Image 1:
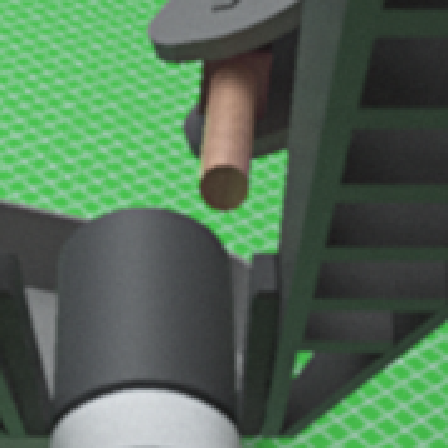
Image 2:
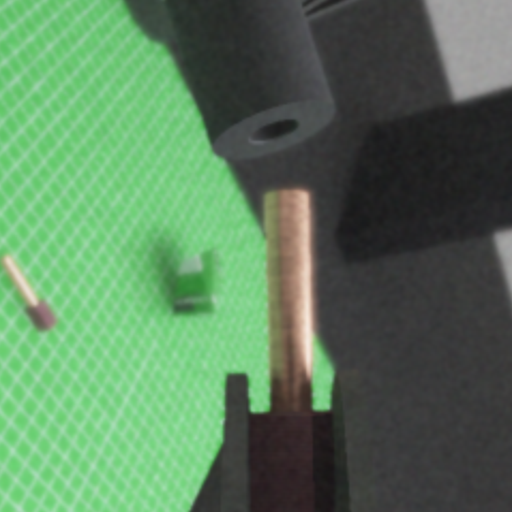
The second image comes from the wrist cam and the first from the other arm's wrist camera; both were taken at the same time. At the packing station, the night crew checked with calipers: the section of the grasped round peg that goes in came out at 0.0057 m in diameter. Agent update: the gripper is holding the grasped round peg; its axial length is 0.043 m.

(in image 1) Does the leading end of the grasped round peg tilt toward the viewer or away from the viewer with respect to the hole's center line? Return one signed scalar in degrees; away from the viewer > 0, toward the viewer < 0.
-16
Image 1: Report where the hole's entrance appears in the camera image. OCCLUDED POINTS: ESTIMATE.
(145, 271)
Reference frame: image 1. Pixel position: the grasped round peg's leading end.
(223, 188)
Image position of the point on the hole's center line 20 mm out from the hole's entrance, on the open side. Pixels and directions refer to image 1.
(144, 142)
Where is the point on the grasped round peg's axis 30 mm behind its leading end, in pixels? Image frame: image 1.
(234, 79)
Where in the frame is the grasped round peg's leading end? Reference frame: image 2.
(286, 195)
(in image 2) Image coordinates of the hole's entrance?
(273, 132)
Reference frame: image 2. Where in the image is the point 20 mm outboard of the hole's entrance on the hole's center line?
(317, 266)
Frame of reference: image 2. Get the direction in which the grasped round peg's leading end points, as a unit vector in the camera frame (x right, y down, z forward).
[-0.02, -1.00, 0.03]
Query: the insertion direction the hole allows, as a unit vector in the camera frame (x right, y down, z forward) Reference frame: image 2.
[-0.31, -0.95, 0.04]
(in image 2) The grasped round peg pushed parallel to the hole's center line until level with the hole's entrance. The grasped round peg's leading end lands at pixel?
(259, 113)
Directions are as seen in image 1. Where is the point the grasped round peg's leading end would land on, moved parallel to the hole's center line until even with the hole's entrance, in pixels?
(227, 263)
